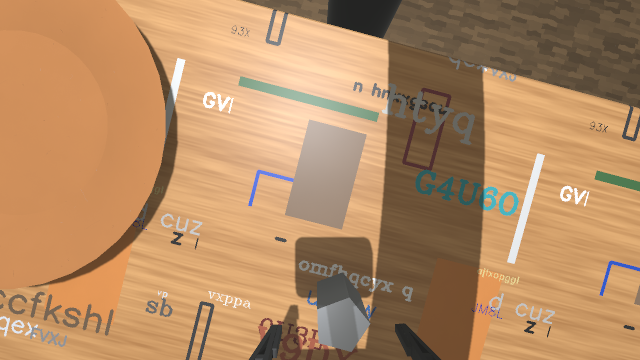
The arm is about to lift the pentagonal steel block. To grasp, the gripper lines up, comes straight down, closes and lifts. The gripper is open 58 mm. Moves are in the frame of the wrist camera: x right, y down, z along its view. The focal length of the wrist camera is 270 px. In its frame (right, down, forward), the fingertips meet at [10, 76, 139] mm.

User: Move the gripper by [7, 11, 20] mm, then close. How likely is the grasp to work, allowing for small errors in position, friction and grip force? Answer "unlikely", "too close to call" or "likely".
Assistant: unlikely
